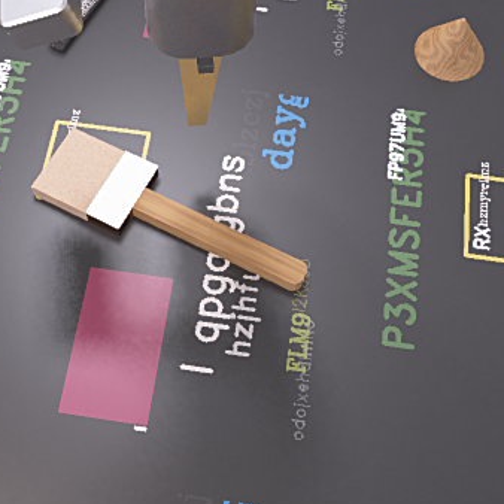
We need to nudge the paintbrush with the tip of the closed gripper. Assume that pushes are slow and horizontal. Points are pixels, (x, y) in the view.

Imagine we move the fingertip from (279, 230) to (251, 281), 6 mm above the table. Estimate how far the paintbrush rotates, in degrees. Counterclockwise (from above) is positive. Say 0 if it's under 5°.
-15
